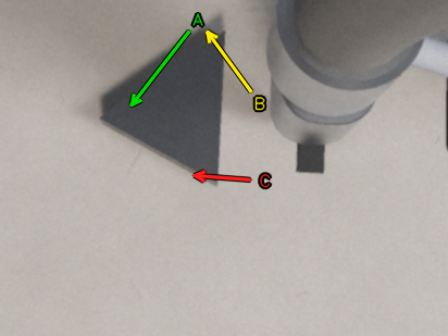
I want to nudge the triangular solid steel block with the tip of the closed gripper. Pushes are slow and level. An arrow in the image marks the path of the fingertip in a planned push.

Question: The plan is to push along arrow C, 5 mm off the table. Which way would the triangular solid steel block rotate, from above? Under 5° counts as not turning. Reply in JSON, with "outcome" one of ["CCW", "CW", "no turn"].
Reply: {"outcome": "CW"}
